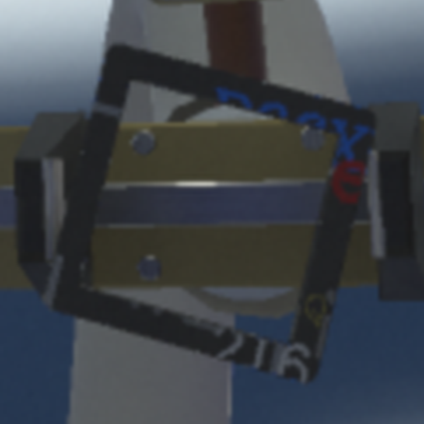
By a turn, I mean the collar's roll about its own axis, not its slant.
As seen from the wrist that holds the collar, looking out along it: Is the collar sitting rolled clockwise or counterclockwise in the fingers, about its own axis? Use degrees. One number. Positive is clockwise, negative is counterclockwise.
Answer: -16.5
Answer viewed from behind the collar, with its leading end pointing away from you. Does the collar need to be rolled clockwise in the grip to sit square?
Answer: Yes
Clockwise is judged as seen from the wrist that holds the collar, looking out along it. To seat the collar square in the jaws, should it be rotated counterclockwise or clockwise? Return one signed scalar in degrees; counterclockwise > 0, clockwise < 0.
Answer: -16.5
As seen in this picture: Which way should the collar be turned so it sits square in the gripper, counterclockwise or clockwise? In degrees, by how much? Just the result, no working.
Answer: Counterclockwise, 16.5 deg
